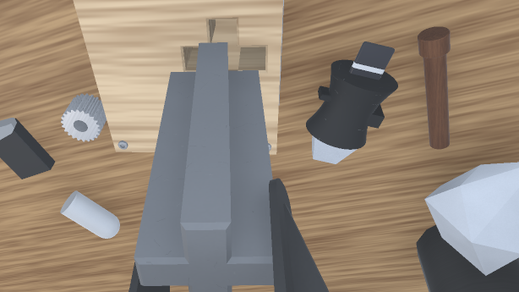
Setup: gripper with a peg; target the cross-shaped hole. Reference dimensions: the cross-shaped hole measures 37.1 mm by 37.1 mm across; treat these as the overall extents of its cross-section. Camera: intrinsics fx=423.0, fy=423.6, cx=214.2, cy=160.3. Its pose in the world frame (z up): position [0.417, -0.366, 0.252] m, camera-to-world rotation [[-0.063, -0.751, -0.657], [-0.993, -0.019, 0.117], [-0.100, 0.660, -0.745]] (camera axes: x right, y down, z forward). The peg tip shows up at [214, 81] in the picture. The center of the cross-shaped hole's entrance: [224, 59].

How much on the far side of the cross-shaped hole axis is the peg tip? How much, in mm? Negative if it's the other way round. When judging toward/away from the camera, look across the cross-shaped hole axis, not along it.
2.4

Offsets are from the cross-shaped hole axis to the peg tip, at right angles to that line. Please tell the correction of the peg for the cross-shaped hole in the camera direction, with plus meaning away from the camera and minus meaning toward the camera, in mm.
-2.4 mm

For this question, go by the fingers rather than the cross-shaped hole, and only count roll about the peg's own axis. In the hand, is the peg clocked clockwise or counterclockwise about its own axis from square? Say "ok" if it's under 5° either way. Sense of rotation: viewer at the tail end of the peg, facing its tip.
Clockwise

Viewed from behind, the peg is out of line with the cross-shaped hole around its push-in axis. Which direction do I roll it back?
Counterclockwise

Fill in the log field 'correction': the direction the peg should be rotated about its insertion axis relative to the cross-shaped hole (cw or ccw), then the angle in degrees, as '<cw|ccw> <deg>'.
ccw 2

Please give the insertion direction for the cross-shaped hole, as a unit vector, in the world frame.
[0.00, 0.00, -1.00]

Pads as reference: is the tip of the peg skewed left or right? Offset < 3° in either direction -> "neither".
Left

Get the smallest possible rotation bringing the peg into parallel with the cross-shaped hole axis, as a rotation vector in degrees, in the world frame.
[-5, -1, 0]

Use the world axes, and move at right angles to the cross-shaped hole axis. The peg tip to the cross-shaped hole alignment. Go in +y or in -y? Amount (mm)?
-y, 2.8 mm

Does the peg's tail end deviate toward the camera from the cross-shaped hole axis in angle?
Yes

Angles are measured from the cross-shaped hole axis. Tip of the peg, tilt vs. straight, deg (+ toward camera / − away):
-2°

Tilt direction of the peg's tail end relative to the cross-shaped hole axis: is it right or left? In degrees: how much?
Right, 5°

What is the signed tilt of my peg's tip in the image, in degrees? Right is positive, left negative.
-5°
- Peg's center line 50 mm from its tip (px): [212, 155]
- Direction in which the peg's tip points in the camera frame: [0.02, -0.64, 0.77]
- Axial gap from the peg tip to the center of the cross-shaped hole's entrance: 16.1 mm
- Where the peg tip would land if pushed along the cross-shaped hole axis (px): [218, 63]
